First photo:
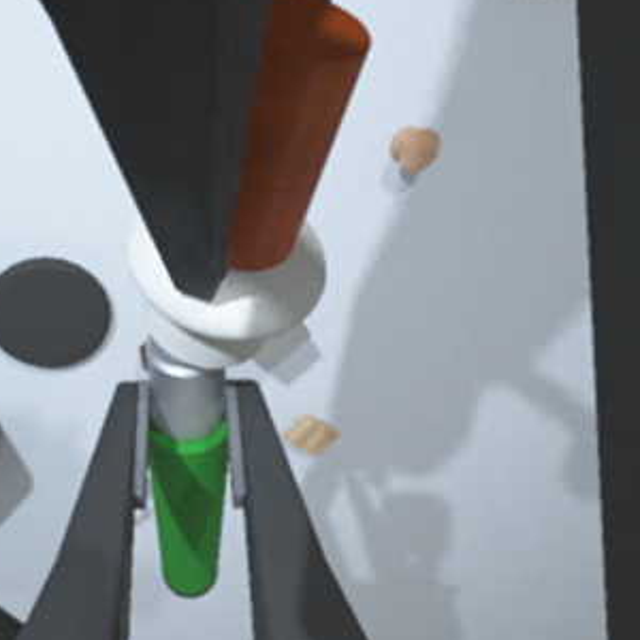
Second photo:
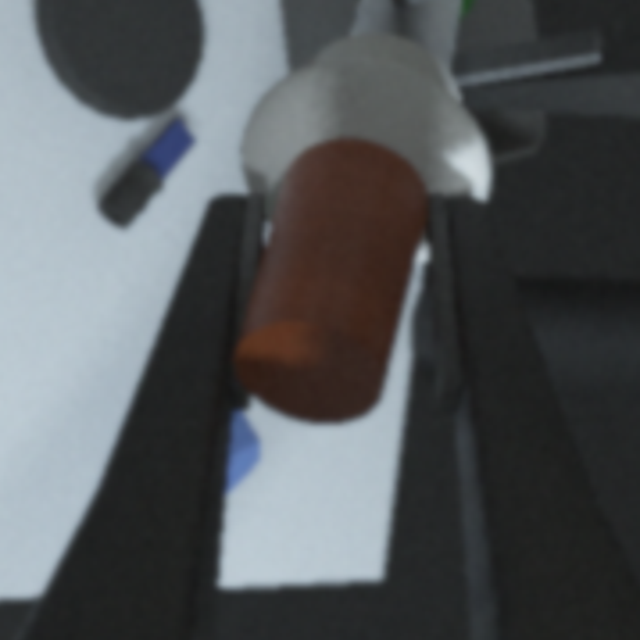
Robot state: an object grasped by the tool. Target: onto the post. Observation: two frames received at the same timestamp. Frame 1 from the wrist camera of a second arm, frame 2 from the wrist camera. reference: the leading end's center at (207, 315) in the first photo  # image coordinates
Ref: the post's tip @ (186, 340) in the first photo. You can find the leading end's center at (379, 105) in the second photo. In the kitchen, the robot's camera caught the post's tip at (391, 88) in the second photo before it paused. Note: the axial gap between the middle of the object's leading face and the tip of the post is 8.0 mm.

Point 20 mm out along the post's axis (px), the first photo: (185, 265)
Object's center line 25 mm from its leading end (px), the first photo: (239, 216)
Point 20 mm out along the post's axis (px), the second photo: (370, 182)
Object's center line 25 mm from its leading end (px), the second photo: (352, 208)
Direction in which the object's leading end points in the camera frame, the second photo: [0.20, -0.59, 0.79]
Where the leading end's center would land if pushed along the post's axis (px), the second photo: (387, 69)
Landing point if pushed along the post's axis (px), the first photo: (206, 343)

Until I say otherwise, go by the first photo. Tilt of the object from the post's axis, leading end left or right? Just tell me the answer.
Left

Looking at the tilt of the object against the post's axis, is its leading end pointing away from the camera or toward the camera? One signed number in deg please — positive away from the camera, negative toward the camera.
5

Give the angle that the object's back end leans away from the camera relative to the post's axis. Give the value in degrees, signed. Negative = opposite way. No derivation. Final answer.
-5
